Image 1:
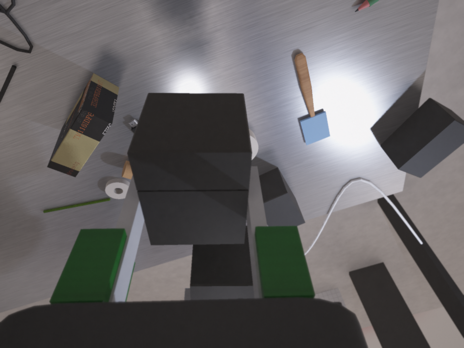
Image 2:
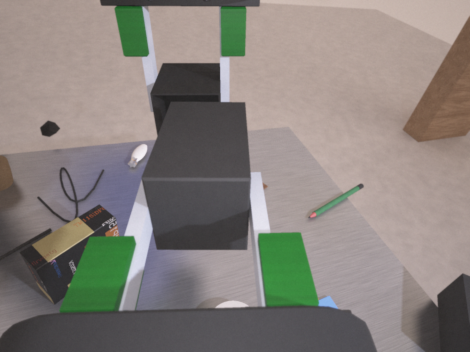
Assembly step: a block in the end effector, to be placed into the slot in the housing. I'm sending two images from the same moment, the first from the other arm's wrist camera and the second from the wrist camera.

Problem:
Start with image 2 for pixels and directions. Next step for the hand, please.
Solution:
Tilt the block's rear end 2° to the right, pivoting on its tip. Shift the block 15.4 mm to the left and 12.1 mm away from the viewer. Then guide it straight in.
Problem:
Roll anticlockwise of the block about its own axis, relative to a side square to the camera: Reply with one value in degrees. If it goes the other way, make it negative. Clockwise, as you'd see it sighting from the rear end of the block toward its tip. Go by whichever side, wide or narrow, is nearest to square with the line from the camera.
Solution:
8
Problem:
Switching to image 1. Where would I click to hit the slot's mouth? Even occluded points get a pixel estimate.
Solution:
(199,209)
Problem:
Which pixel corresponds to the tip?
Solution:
(228,252)
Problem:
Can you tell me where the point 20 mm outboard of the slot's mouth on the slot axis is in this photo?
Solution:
(201,230)
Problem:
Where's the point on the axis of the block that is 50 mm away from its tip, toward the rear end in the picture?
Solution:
(225,293)
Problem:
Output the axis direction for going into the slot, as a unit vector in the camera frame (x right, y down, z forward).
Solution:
[0.03, -0.74, -0.67]
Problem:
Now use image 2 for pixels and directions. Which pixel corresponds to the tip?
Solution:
(209,133)
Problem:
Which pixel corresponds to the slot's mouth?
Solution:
(188,124)
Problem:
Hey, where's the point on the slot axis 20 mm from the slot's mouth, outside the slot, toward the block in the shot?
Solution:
(186,138)
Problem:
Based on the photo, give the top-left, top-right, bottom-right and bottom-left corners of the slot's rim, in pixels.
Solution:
(152,95), (218,95), (219,149), (161,150)
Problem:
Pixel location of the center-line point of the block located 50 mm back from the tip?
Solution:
(204,180)
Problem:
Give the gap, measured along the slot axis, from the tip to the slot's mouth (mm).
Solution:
29.7 mm
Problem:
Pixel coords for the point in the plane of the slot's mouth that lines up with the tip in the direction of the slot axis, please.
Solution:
(210,112)
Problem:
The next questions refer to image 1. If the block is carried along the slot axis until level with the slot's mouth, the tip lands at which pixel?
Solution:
(229,221)
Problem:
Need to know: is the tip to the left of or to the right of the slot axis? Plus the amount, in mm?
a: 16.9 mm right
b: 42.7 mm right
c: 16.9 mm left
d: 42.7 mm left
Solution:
a
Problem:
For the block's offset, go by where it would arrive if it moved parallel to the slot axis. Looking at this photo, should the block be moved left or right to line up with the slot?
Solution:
It should be moved left.
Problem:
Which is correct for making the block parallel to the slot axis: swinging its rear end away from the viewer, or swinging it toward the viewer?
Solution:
Away
